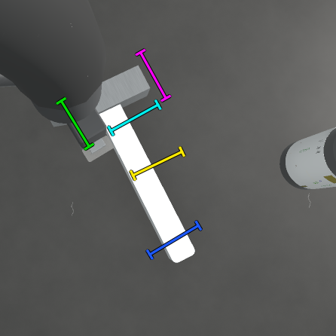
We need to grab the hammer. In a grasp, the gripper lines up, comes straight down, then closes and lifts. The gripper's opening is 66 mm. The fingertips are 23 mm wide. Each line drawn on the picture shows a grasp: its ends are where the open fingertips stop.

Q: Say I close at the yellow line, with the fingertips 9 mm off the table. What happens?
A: A finger hits the hammer on the way in.
